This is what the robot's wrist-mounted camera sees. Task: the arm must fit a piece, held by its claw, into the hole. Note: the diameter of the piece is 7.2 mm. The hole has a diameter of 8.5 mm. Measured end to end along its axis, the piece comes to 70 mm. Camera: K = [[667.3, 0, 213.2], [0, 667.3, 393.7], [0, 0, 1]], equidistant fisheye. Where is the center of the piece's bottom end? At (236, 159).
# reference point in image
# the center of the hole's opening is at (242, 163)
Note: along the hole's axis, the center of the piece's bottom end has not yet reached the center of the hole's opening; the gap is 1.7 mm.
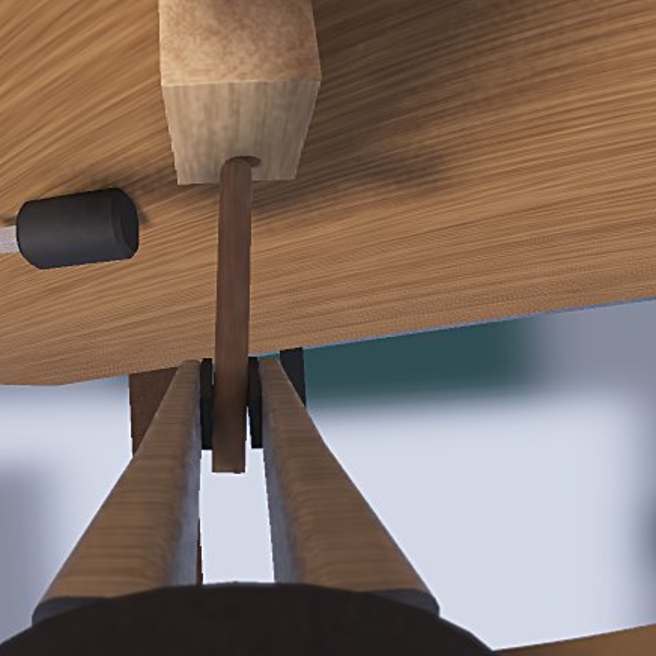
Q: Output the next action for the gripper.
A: Swing the piece's rear end 4.6° right, pivoting on its tip. Shift the piece 1.5 mm right and 6.5 mm away from the camera. Then guide it straight in.
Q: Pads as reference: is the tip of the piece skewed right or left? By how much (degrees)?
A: 3.1° right
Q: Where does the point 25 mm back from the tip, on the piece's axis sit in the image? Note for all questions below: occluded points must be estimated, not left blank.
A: (233, 264)
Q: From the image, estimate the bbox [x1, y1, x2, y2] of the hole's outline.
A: [225, 156, 260, 170]
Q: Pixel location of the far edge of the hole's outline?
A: (243, 170)
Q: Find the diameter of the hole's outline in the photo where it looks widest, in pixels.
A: 36
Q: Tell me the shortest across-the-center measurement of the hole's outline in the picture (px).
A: 14
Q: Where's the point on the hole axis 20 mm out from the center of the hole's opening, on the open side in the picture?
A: (248, 243)
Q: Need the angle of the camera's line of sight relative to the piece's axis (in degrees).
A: 65.5
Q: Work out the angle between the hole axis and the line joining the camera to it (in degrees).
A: 66.5
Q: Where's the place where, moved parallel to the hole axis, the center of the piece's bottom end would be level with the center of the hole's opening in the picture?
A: (235, 153)
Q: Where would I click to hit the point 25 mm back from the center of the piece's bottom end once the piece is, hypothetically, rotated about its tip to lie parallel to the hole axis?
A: (243, 264)
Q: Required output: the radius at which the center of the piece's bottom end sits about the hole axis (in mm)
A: 6.6
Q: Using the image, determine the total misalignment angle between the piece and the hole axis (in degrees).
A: 4.7
